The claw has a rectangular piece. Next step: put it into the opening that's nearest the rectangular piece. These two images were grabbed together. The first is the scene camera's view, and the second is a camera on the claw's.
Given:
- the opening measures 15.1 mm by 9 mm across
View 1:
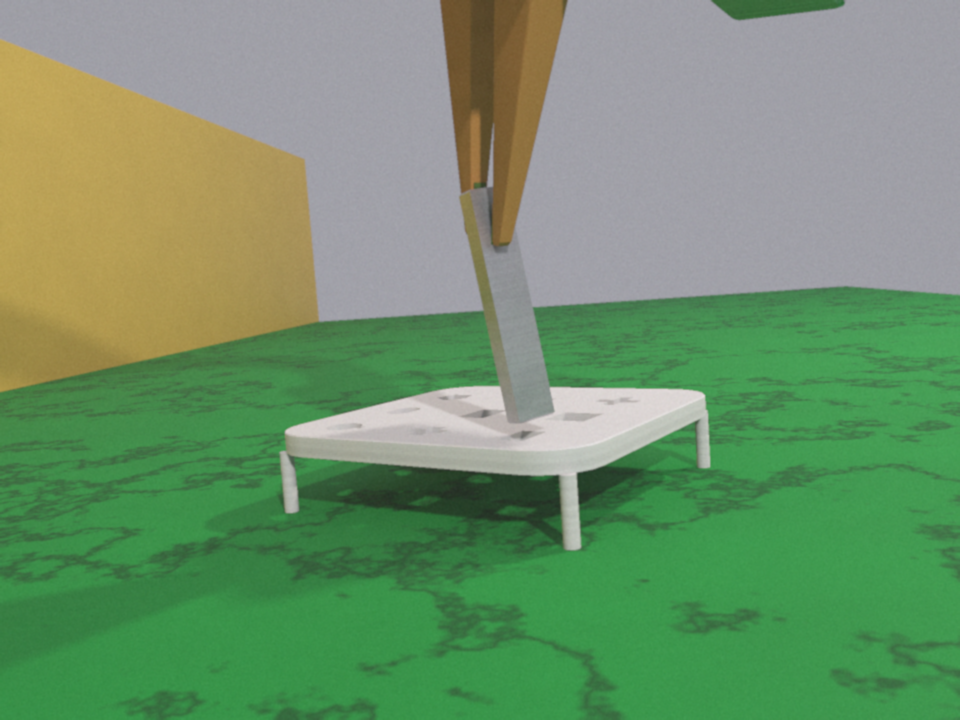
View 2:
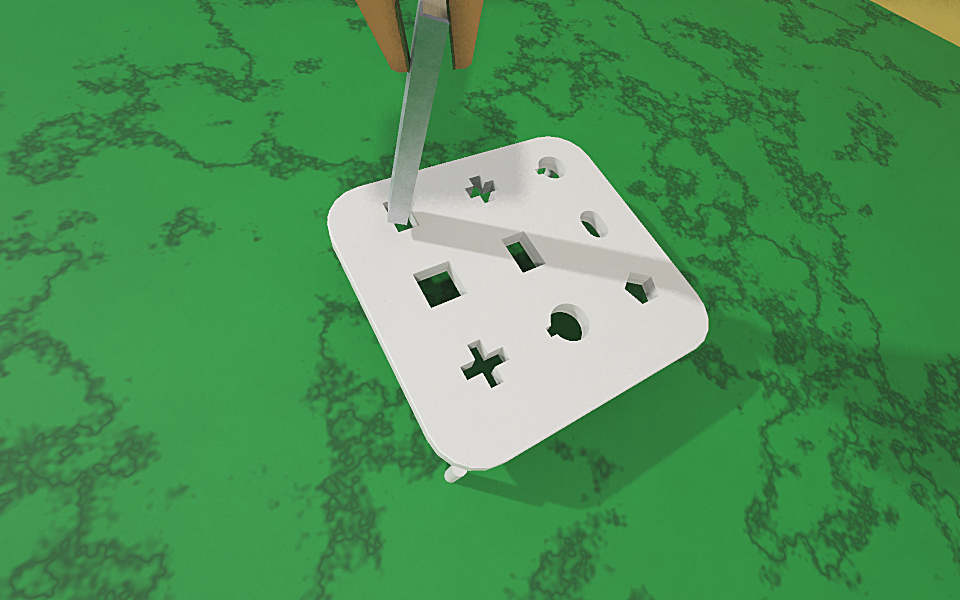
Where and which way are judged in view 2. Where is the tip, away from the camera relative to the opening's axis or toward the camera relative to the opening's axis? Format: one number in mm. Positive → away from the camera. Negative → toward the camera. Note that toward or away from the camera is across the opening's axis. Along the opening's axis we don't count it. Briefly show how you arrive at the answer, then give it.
View 2: tip at (397, 211), opening at (400, 214)
View 1: tip at (531, 418), opening at (522, 435)
Let g be the gap along the axis, d the offset away from view 2's camera, and s the offset to the right in view 2
s ≈ -1.4 mm
In view 2 it looks 0.8 mm out along the axis: 0.62 g + 0.79 d + 0.01 s = 0.8
In view 1 it looks 5.1 mm out along the axis: 0.98 g - 0.1 d + 0.16 s = 5.1
Solving: g = 5.1 mm, d = -3.0 mm
Final answer: -3.0
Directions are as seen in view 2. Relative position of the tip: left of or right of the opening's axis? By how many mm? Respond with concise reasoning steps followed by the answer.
Tip at (397, 211), opening at (400, 214)
Gap along the axis ≈ 5.1 mm
Pushed straight in, it lands at (397, 220)
Its miss has a component of 3.7 px left
Scale that way ≈ 2.6 px/mm
Offset = 3.7 / 2.6 = 1.4 mm
Final answer: left, 1.4 mm
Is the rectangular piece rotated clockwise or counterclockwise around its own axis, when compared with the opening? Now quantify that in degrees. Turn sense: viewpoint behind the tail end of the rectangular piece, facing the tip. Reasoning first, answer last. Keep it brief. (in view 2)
Across its tip, its midline runs from (389, 210) to (405, 212)
Matched to the opening, that would run from (389, 213) to (404, 210)
So it's rolled about 26° clockwise
Final answer: clockwise, 26 deg
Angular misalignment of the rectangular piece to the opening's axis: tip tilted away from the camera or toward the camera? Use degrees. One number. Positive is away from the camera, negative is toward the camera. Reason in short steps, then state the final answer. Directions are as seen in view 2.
If it were straight, the rectangular piece would be seen about 39° from end-on
It's seen about 45° from end-on
Its tail end leans 45 - 39 = 6° away from the camera, so its tip points toward the camera
Final answer: -6
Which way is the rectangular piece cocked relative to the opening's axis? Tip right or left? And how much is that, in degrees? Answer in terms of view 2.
left, 6 deg
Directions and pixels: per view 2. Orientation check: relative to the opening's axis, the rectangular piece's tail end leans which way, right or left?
right
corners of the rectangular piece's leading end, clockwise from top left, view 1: (510, 423), (542, 414), (552, 414), (520, 423)
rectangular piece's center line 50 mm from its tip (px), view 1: (497, 261)
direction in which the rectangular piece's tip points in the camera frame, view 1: [0.21, 0.98, 0.06]
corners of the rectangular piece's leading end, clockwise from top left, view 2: (389, 199), (405, 201), (405, 224), (388, 222)
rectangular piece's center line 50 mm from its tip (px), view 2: (419, 89)
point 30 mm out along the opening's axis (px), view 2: (403, 157)
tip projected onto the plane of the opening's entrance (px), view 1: (532, 434)
